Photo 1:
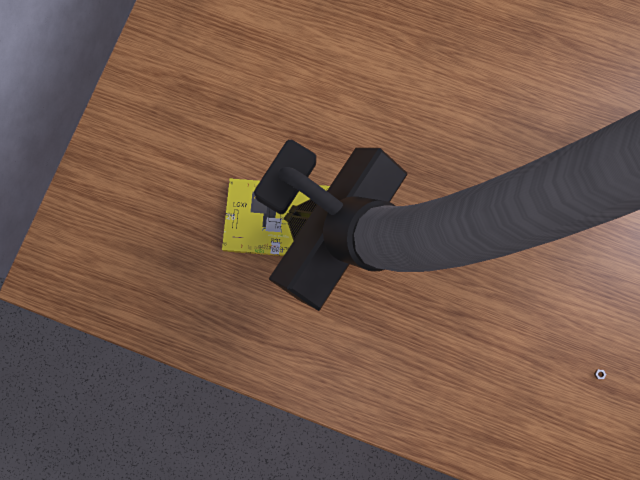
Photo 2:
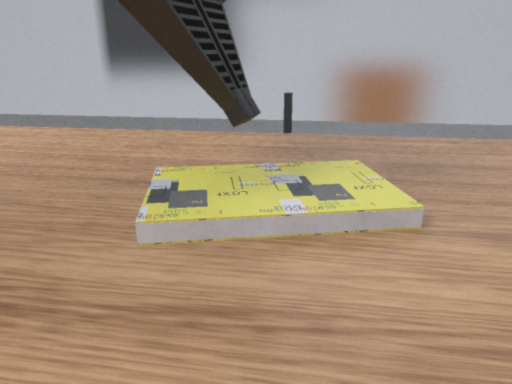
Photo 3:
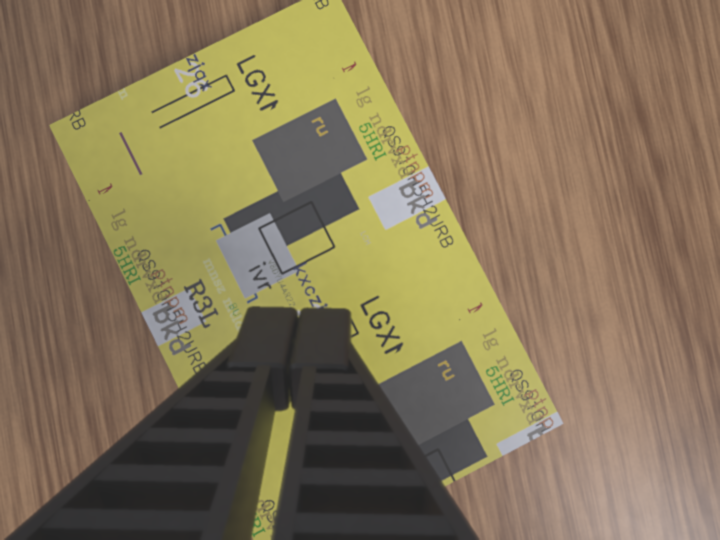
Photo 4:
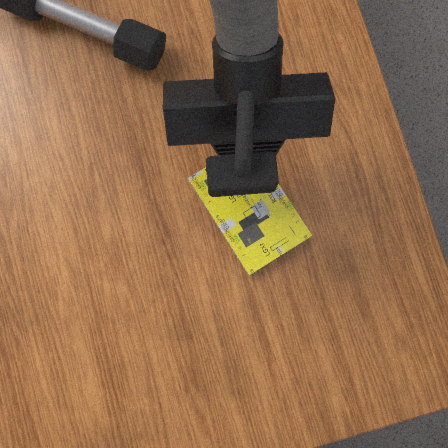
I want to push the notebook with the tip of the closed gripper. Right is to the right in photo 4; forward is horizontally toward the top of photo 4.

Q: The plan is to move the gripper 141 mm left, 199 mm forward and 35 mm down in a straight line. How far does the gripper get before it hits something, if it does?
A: About 163 mm
